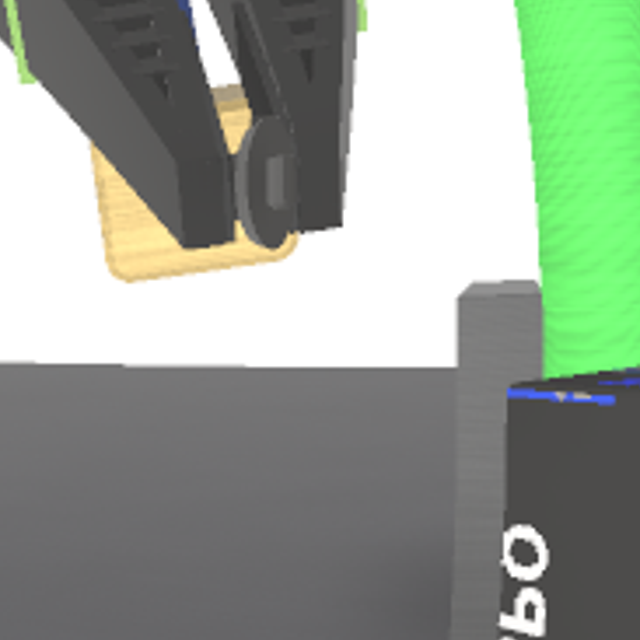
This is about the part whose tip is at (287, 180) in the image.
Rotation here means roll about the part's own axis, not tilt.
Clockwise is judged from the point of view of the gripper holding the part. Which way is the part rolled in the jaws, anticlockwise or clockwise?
Anticlockwise
